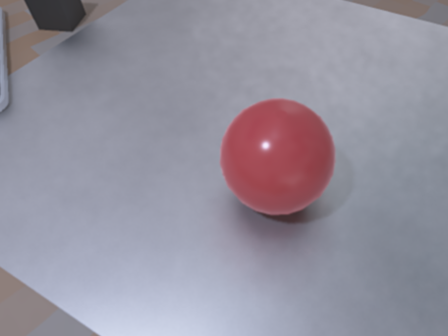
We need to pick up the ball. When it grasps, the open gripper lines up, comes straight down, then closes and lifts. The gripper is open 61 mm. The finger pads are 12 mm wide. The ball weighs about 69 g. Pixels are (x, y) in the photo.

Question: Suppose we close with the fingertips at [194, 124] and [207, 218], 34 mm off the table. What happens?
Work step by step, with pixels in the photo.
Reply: Way in: clear.
Between the pads: nothing. They close 4 mm to the side of it.
Answer: The fingers miss it, and close on air.
